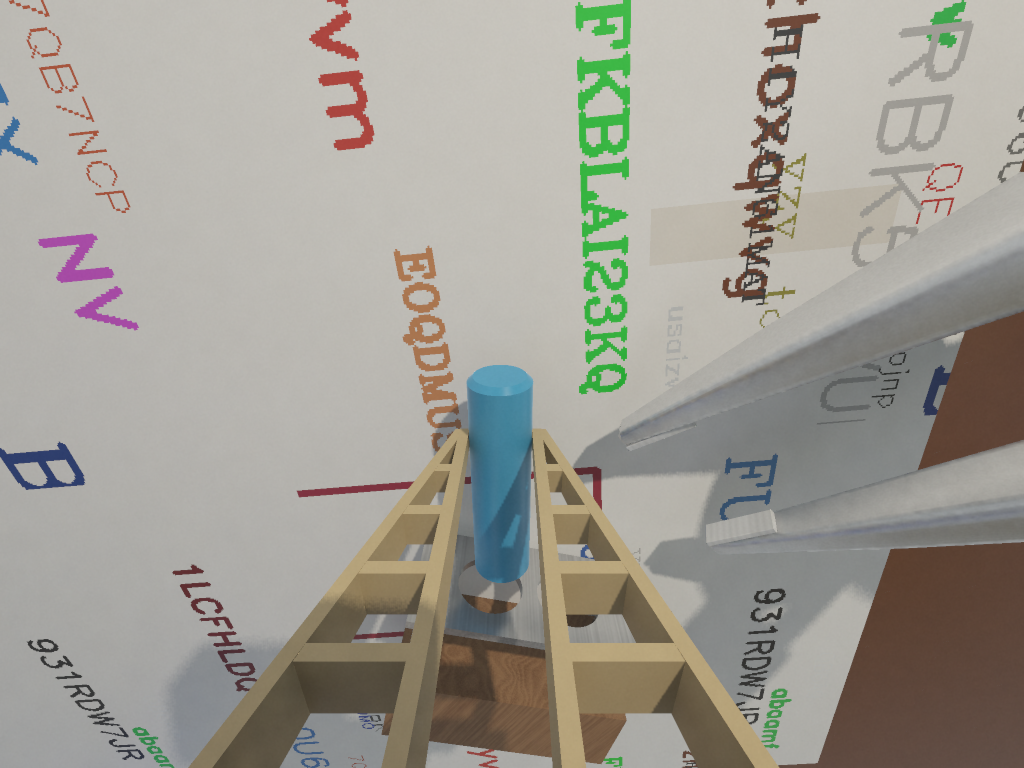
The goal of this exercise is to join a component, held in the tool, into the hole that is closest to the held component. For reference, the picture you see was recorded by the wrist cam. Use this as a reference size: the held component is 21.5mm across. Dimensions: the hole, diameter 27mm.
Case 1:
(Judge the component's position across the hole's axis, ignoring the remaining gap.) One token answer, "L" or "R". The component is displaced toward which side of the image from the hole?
R
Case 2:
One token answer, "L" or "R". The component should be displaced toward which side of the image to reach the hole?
L
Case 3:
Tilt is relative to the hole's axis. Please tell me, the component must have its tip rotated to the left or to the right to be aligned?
To the left.
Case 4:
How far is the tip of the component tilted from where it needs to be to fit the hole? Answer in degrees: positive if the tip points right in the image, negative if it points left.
+13°
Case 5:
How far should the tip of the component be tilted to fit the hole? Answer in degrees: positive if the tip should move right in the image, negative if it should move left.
-13°
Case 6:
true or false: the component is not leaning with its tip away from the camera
false
